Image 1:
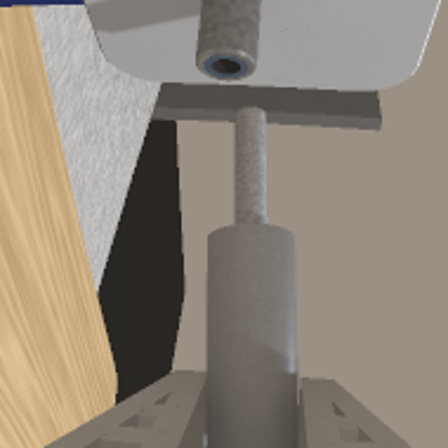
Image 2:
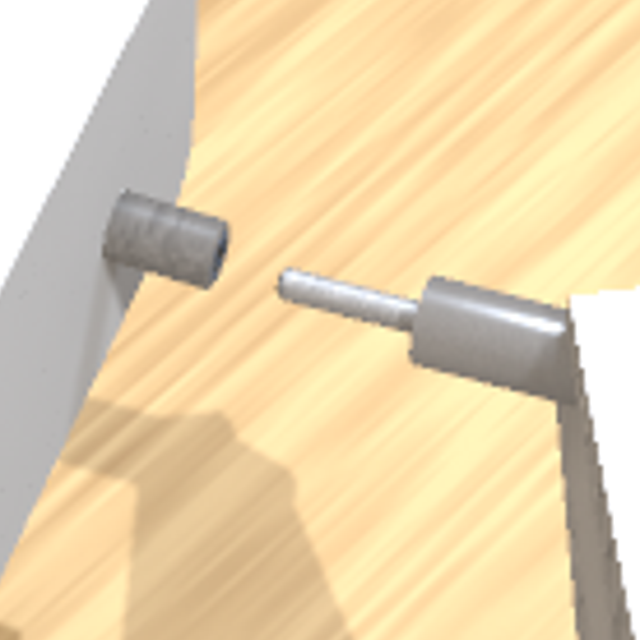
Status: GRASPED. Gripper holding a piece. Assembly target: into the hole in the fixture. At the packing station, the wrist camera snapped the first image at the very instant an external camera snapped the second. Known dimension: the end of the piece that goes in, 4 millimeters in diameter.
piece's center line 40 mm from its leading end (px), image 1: (252, 417)
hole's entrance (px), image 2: (219, 256)
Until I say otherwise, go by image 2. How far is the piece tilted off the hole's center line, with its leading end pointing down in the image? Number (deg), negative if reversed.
2
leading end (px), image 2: (280, 282)
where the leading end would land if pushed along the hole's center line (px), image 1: (253, 52)
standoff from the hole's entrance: 9 mm
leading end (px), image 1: (249, 110)
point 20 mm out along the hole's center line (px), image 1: (214, 196)
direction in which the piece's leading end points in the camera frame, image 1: [0.00, -0.97, 0.26]
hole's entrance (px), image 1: (225, 66)
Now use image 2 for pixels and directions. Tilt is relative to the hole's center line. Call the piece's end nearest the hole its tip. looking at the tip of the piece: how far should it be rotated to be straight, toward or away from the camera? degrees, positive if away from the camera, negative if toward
-3°
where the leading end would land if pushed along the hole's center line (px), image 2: (208, 260)
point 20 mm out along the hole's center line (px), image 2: (375, 302)
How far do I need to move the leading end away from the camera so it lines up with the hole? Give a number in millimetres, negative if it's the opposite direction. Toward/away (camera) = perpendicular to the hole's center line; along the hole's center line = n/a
6
